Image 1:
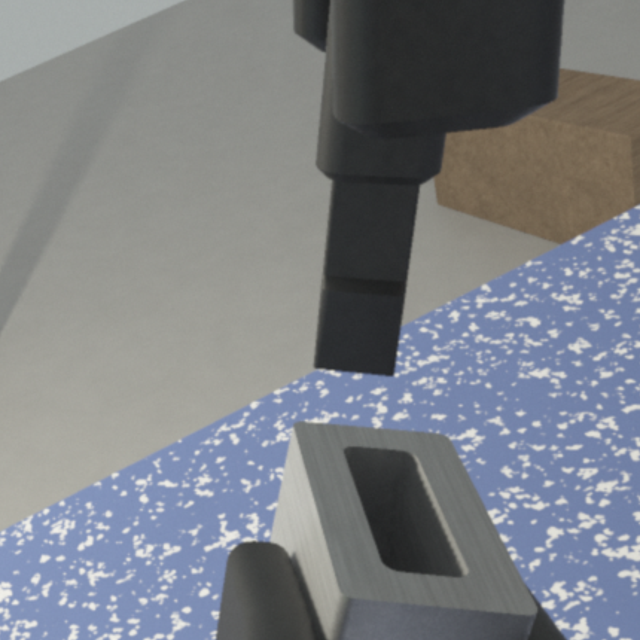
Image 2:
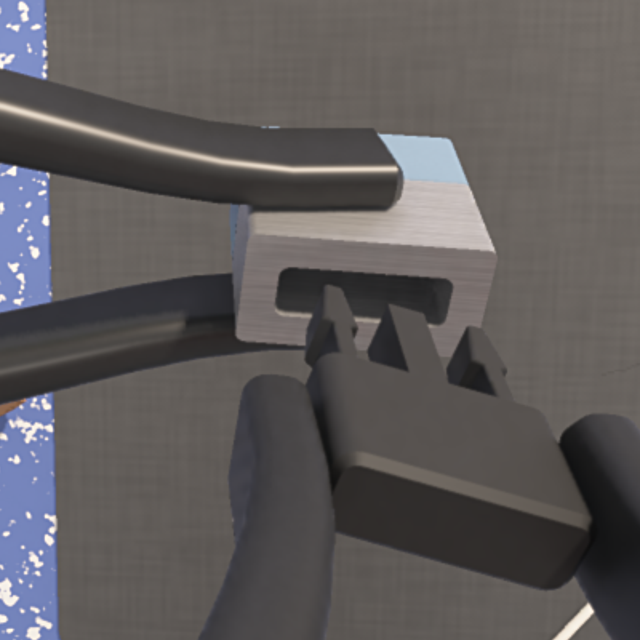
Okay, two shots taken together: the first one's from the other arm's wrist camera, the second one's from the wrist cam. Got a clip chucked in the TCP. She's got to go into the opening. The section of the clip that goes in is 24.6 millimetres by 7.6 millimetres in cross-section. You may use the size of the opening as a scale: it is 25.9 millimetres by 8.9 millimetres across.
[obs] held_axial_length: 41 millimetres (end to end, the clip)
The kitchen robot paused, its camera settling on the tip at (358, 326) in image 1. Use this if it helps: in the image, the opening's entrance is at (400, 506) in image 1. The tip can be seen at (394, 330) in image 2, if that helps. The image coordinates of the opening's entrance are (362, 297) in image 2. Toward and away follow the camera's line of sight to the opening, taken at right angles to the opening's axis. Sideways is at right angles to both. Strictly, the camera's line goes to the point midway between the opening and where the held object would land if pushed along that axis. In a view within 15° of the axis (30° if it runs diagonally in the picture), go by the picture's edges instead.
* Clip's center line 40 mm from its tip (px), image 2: (452, 519)
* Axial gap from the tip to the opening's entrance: 21.3 mm
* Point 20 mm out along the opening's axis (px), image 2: (379, 377)
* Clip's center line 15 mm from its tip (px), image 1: (375, 188)
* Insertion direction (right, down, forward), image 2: [0.11, -0.51, 0.85]
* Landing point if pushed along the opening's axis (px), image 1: (321, 497)
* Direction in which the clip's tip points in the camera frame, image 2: [0.11, -0.43, 0.90]

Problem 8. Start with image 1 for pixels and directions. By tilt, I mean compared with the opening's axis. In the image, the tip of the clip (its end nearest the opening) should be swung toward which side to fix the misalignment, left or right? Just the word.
left
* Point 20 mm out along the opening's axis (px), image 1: (442, 346)

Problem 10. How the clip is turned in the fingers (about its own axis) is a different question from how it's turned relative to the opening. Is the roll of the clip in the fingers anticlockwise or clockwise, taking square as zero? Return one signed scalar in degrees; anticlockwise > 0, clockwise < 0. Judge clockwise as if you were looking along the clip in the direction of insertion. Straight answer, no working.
-10.2
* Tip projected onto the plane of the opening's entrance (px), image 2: (374, 247)

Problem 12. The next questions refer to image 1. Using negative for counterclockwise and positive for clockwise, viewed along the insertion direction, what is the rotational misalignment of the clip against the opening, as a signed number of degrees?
+13.0°
